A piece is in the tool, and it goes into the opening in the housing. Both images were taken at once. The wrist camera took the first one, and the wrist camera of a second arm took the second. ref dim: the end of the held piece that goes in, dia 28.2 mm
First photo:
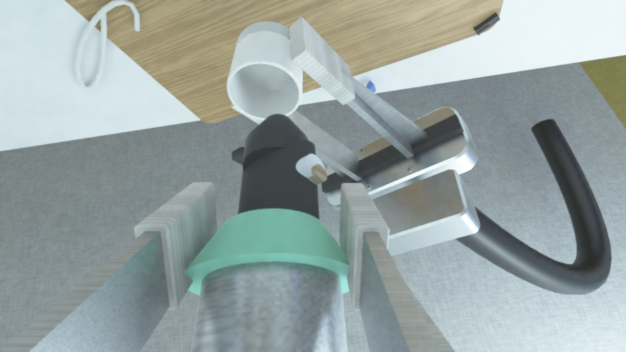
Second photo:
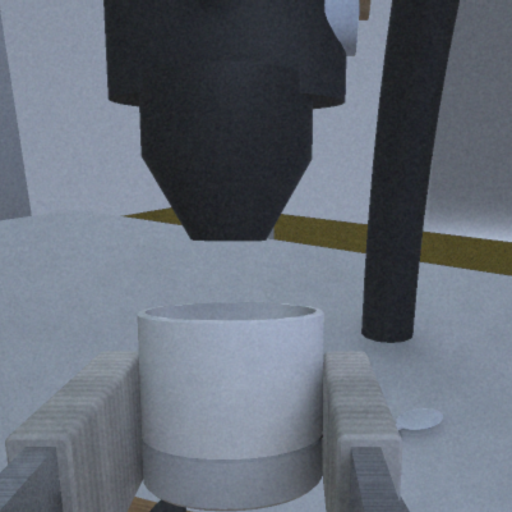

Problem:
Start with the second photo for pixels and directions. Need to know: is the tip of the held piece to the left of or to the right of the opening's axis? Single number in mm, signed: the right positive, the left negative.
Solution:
0
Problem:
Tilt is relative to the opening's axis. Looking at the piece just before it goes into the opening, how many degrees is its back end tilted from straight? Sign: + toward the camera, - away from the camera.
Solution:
+3°
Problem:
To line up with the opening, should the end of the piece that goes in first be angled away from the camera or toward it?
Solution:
toward
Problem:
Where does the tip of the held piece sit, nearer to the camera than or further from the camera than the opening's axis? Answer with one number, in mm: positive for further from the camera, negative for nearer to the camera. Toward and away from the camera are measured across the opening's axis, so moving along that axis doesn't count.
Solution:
-10
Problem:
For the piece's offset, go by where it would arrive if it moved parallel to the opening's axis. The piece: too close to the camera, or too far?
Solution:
Too close
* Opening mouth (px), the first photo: (264, 93)
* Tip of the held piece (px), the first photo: (278, 123)
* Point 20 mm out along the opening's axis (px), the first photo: (260, 123)
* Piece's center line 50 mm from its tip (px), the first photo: (275, 222)
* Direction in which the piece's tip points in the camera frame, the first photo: [-0.04, -0.83, 0.56]
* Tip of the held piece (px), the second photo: (228, 240)
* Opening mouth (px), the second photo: (231, 310)
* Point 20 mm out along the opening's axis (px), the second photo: (230, 202)
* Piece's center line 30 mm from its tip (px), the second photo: (226, 51)
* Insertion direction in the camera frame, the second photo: [0.00, 0.99, 0.15]
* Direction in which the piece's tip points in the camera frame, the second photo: [-0.01, 0.98, 0.20]
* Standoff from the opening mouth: 13 mm
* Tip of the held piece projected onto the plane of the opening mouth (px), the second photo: (229, 315)
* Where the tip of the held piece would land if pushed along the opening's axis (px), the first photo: (280, 104)
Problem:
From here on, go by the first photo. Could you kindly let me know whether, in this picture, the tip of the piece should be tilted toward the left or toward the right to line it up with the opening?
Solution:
The tip should be tilted toward the right.
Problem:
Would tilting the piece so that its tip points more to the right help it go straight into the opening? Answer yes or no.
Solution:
yes
